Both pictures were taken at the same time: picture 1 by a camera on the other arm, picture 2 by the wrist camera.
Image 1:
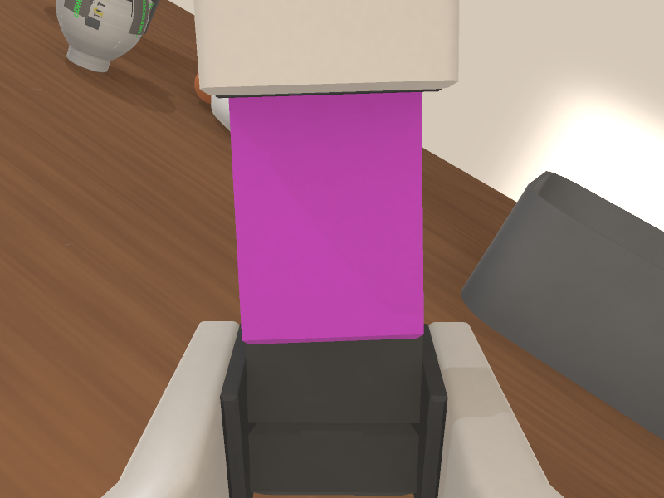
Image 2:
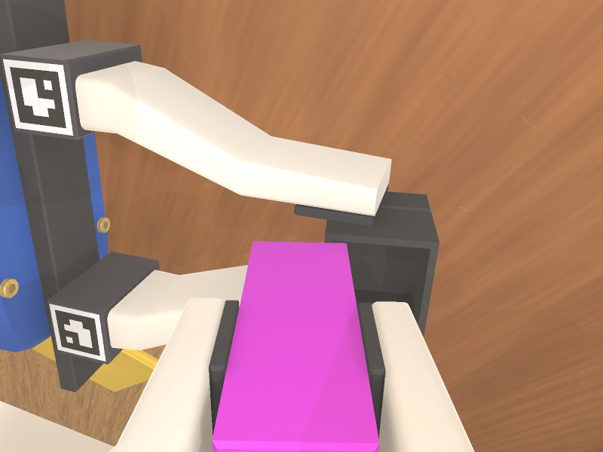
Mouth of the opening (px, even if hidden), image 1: (334, 288)
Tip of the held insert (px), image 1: (331, 319)
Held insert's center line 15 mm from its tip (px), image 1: (327, 191)
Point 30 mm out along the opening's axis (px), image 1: (334, 70)
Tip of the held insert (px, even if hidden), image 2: (298, 281)
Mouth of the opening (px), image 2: (376, 286)
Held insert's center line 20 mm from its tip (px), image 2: (297, 338)
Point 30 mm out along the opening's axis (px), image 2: (379, 386)
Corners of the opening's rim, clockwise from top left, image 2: (332, 240), (430, 248), (417, 329), (326, 320)
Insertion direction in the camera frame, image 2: [0.11, -0.42, 0.90]
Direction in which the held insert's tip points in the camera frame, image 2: [0.01, -0.40, 0.92]
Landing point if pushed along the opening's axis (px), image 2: (299, 278)
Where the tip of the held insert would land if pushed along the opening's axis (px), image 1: (331, 329)
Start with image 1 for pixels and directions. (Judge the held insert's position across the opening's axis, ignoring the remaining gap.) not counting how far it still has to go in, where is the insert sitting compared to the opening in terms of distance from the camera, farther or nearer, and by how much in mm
nearer, 15.9 mm
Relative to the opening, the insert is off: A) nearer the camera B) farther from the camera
A
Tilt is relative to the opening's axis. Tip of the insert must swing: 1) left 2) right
1
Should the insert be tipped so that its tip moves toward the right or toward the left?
Its tip should move toward the left.
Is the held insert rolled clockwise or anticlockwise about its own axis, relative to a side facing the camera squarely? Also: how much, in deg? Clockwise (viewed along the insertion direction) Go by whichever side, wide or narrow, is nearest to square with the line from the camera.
0.4 degrees anticlockwise
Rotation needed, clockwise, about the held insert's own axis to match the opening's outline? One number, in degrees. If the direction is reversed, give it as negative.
+1.3
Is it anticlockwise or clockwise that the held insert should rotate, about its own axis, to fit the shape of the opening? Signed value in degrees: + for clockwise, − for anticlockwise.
+1.3
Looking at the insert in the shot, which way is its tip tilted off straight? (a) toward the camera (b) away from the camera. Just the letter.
a
